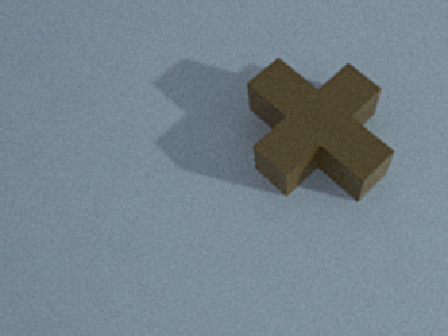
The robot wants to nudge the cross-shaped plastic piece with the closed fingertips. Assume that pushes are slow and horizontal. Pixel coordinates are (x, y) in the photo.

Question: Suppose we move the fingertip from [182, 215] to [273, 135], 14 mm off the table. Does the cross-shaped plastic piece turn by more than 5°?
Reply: Yes
